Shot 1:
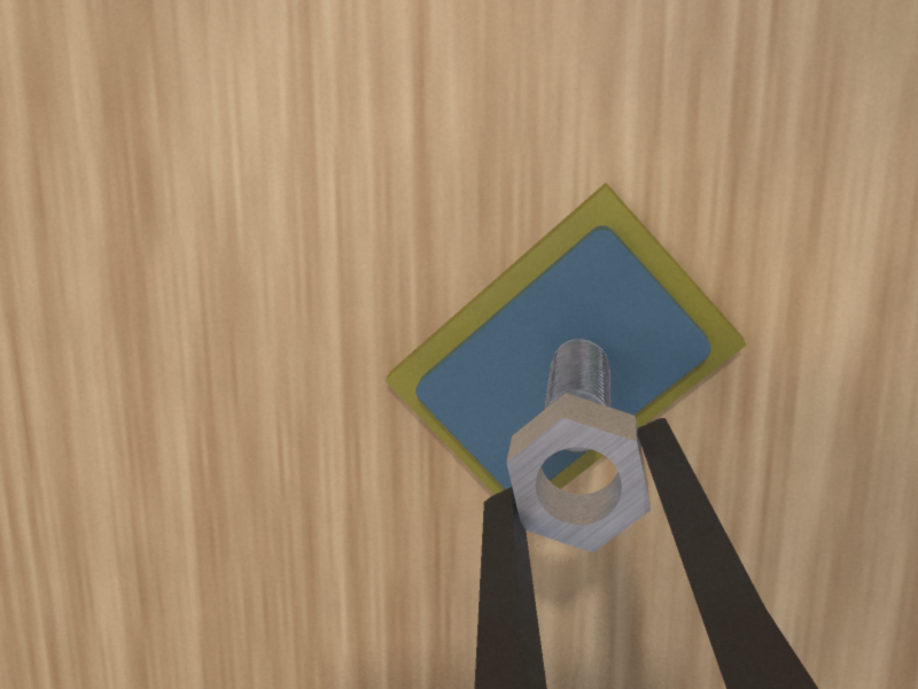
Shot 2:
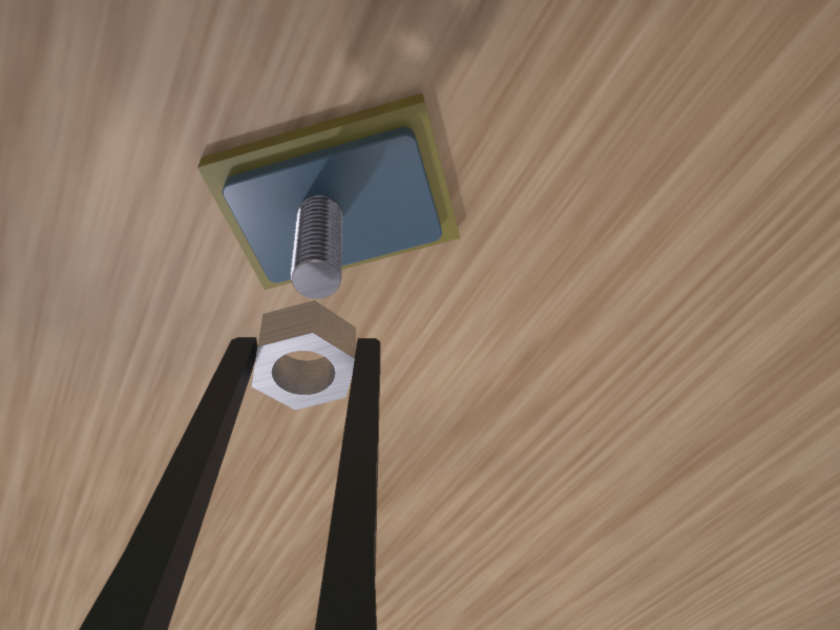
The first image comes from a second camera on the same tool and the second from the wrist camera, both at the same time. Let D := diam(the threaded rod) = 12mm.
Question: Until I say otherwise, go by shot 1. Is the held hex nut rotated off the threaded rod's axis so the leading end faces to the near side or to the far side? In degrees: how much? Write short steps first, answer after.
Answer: Leading end at (579, 457)
10 mm back along its center line: (578, 485)
If it were straight, that would be at (578, 485)
The difference has a component of 0.5 px to the far side
At about 6.2 px/mm, that's 0.5 / 6.2 = 0.1 mm
Its tail end leans asin(0.1 / 10) = 1° that way, so its leading end points to the near side
=> 1° to the near side

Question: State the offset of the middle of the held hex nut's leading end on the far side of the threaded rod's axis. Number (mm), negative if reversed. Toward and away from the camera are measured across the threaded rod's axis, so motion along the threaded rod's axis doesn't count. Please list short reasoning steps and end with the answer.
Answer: Shot 1: leading end at (579, 457), threaded rod at (577, 422)
Shot 2: leading end at (306, 339), threaded rod at (316, 280)
Let g be the gap along the axis, d the offset away from shot 1's camera, and s the offset to the right in shot 1
s ≈ 0.8 mm
In shot 1 it looks 5.5 mm out along the axis: 0.37 g + 0.93 d - 0.01 s = 5.5
In shot 2 it looks 12.5 mm out along the axis: 0.61 g - 0.74 d - 0.28 s = 12.5
Solving: g = 18.9 mm, d = -1.6 mm
=> -1.6
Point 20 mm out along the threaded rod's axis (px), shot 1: (574, 470)
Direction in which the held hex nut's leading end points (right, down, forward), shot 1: [0.13, -0.31, 0.94]
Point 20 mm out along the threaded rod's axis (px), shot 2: (312, 338)
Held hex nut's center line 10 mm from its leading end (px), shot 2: (303, 372)
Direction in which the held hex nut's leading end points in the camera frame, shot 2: [-0.09, -0.64, 0.76]
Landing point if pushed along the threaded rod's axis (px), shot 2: (310, 284)
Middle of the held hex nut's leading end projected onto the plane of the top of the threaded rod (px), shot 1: (582, 413)

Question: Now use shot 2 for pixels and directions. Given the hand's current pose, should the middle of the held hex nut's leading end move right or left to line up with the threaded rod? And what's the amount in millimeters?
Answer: 1.3 mm right

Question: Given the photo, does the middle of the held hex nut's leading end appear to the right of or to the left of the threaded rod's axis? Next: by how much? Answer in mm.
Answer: 1.3 mm left
